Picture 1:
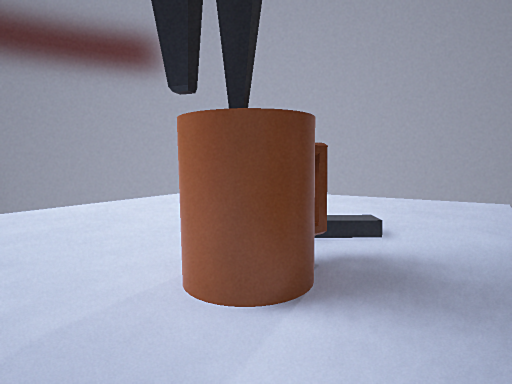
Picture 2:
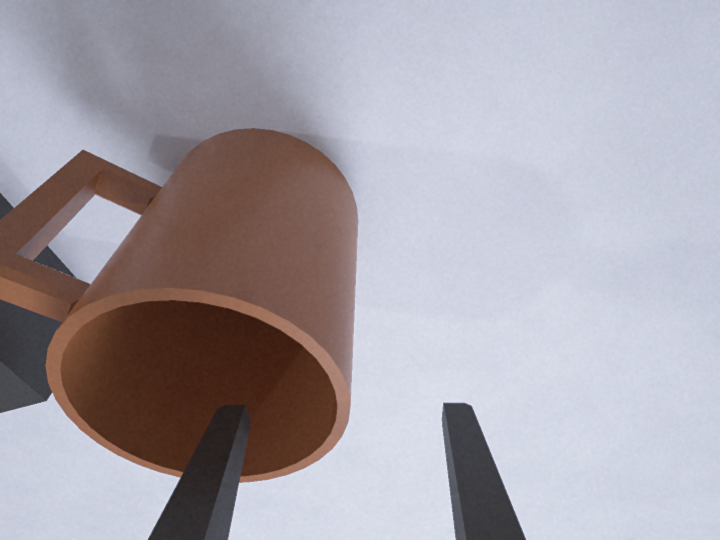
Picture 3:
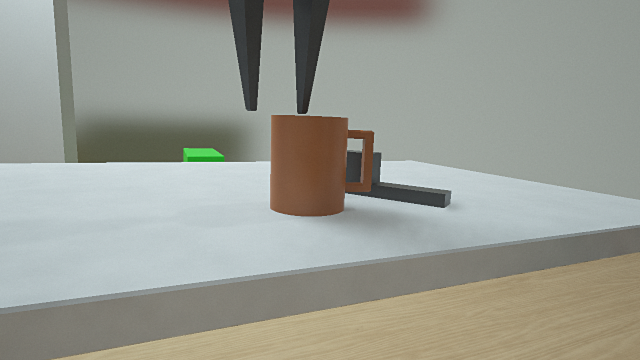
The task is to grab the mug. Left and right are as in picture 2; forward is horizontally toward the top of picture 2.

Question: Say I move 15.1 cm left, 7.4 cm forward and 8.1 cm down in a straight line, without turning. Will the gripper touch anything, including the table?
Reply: Yes.
